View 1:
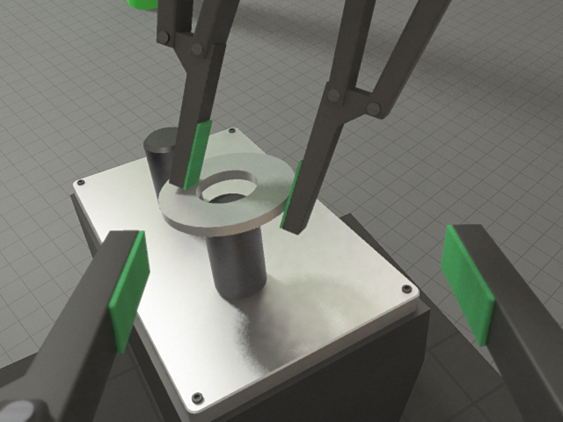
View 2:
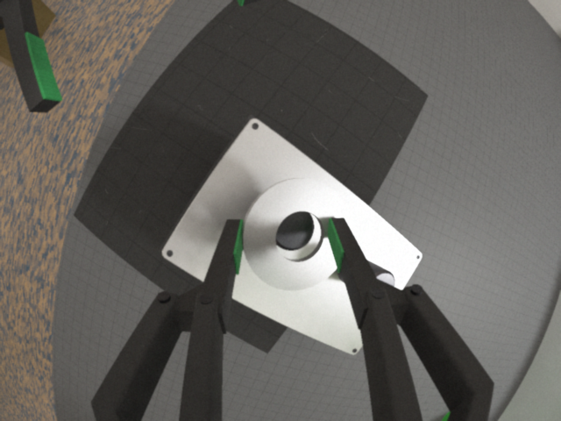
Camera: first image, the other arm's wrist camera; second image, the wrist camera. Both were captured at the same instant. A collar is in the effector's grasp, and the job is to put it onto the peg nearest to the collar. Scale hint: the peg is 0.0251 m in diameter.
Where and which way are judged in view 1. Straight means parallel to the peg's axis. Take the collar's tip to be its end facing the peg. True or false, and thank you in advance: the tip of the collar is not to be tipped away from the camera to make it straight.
False
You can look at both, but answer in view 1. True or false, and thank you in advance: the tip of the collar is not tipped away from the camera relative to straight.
True
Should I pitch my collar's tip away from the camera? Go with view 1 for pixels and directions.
Yes.
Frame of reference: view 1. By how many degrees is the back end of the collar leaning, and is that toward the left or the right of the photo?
3°, toward the left.
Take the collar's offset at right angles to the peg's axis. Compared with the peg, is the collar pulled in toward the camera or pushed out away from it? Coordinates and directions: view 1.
Pushed out
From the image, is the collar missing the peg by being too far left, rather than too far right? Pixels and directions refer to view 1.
No
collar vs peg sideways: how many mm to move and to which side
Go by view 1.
0.8 mm, left
